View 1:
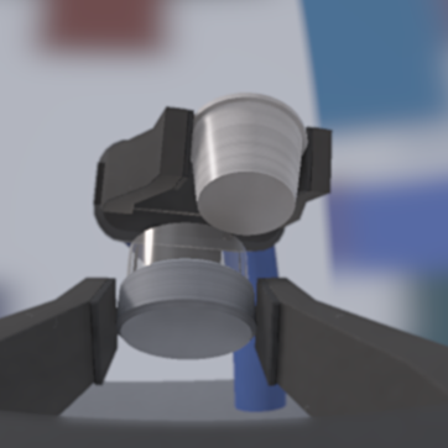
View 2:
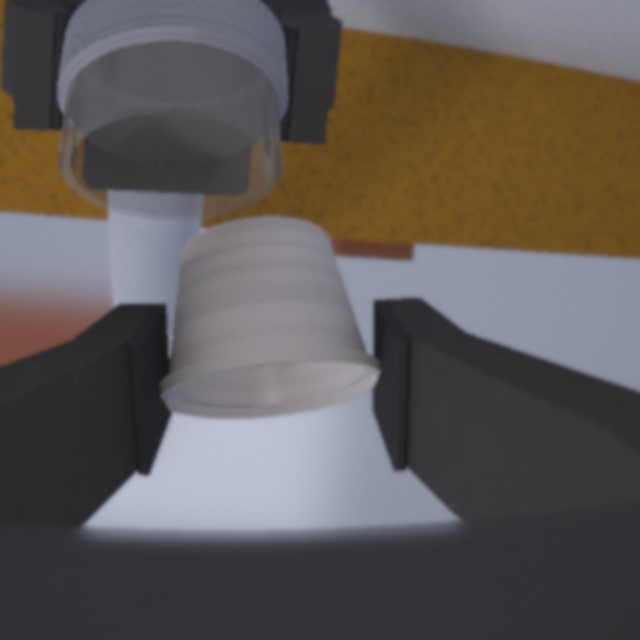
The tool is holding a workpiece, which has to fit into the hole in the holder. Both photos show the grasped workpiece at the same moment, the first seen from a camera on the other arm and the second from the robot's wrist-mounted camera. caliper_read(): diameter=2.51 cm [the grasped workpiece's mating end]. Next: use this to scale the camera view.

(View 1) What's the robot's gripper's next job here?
Swing the workpiece's rear end 3.8° left, pivoting on its leading end. Move the workpiece 0.0161 m left and 0.0175 m farther from the camera. Then push it straight in.
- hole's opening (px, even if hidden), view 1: (187, 258)
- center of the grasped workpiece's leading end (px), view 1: (246, 205)
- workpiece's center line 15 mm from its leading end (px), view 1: (246, 164)
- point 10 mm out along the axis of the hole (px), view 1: (187, 229)
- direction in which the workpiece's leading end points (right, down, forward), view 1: [-0.08, 0.79, -0.61]
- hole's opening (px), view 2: (170, 170)
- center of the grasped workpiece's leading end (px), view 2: (255, 251)
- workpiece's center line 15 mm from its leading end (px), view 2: (264, 336)
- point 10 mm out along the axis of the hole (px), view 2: (168, 231)
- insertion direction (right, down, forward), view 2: [-0.04, -0.89, 0.46]
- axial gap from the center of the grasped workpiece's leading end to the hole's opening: 0.0044 m
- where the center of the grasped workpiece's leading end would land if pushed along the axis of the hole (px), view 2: (254, 228)
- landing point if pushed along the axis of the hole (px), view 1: (247, 219)
